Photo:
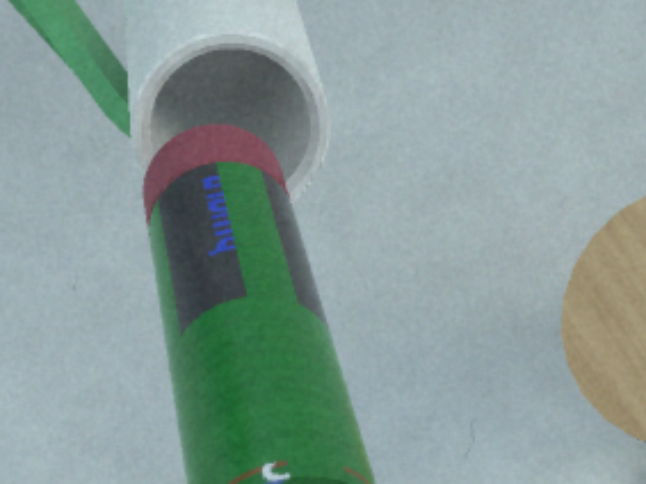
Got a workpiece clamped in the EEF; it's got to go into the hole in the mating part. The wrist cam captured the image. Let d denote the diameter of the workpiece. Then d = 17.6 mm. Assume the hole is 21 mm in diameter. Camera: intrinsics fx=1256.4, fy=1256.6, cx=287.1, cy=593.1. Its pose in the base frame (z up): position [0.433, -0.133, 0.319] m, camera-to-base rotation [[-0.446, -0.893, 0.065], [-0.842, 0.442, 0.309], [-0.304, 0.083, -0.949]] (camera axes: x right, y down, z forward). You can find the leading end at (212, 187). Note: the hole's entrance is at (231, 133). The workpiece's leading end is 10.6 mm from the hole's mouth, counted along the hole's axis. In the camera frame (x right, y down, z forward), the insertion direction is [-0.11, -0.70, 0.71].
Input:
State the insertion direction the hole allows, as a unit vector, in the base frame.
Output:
[0.72, 0.00, -0.70]
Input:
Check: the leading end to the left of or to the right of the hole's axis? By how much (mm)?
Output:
Left, 3.4 mm
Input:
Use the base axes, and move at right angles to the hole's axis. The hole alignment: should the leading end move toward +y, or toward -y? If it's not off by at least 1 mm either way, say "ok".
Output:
-y
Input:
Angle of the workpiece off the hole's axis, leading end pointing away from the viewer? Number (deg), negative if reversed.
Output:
-3
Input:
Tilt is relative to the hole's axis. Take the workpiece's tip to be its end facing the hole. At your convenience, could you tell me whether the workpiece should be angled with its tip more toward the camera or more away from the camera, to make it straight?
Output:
Away
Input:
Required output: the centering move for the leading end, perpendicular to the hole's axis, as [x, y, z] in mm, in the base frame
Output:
[-0.1, -3.7, -0.1]
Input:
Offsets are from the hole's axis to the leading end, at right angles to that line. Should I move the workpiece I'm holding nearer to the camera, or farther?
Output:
I should move it nearer.
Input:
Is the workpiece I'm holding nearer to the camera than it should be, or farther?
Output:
It's farther than it should be.
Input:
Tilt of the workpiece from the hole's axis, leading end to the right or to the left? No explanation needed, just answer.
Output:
Left
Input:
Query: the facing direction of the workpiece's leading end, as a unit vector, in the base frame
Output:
[0.77, 0.01, -0.64]
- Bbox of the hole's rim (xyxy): [150, 52, 311, 208]
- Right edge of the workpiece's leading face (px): (274, 176)
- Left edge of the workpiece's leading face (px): (151, 198)
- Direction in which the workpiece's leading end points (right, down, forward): [-0.16, -0.73, 0.66]
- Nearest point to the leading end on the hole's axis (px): (238, 171)
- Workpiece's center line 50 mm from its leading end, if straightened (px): (247, 431)
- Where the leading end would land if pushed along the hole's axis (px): (207, 149)
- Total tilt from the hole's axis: 4°
